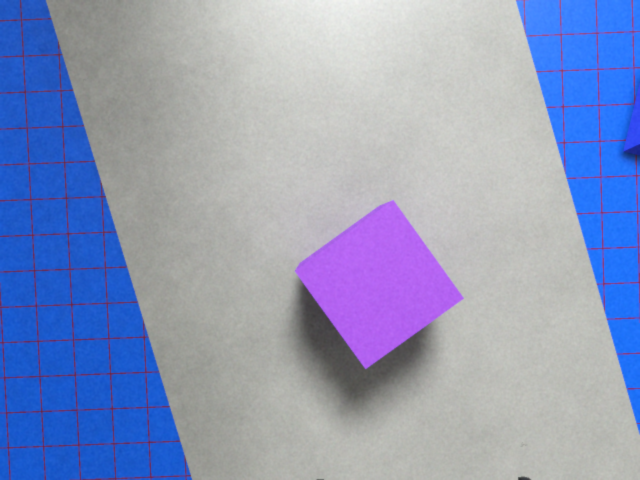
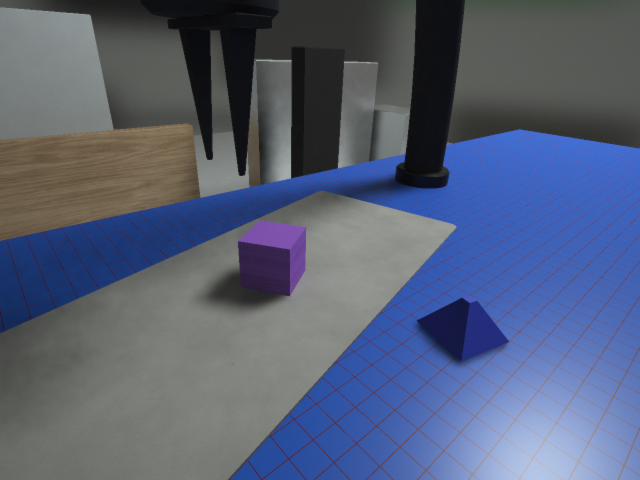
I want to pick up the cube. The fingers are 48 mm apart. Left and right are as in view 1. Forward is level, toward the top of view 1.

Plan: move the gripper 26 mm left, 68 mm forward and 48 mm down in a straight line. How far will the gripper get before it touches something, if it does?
All the way
